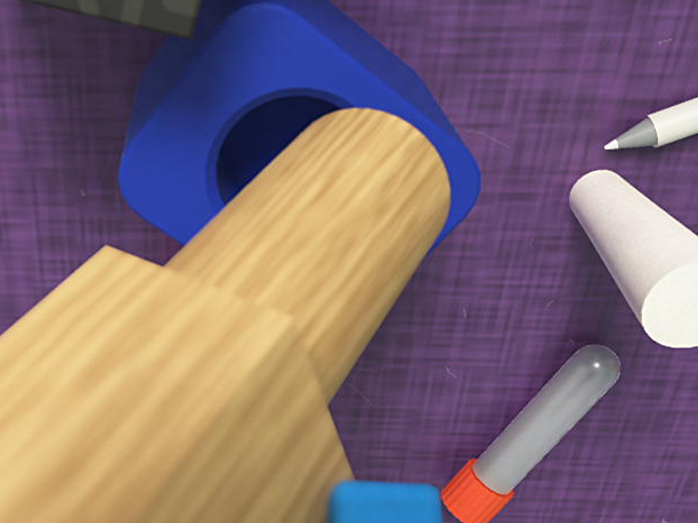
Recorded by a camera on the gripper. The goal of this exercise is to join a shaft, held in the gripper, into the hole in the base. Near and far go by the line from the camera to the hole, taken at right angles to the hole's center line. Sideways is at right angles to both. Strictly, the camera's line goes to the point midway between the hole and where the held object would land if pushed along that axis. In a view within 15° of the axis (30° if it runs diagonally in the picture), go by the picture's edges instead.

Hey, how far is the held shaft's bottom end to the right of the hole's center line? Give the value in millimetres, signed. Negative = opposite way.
10.3
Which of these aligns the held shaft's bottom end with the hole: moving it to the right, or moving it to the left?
left
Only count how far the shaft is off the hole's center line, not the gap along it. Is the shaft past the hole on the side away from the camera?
No
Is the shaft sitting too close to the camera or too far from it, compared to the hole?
Too close
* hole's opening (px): [293, 175]
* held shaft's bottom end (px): [364, 190]
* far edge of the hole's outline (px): [313, 242]
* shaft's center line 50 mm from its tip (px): [217, 369]
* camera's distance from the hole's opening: 16.8 cm
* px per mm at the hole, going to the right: 5.8
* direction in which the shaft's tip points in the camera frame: [0.51, -0.55, 0.67]
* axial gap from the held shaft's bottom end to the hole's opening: 19.6 mm
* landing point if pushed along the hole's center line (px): [348, 146]
